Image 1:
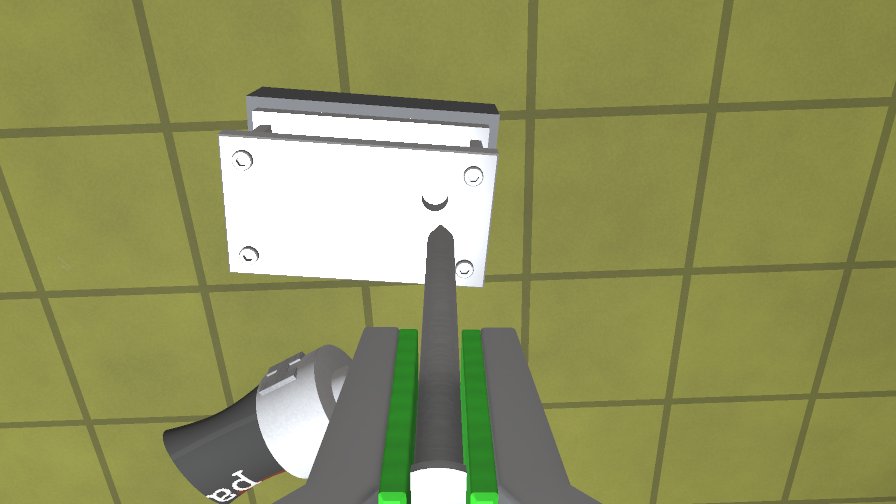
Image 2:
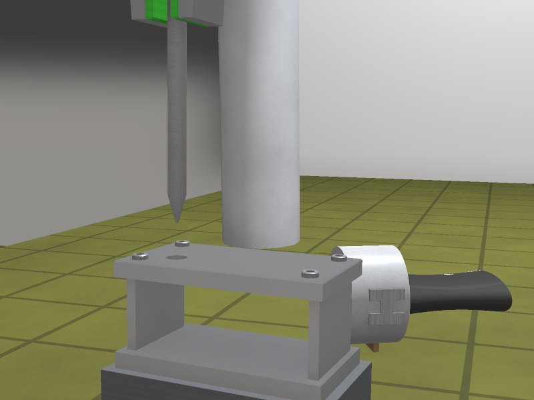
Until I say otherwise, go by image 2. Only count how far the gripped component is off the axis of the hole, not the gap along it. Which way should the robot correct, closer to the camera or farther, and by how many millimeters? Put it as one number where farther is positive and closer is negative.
-3 mm

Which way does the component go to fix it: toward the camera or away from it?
Toward the camera, 3 mm.

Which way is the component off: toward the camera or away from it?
Away from the camera, 3 mm.
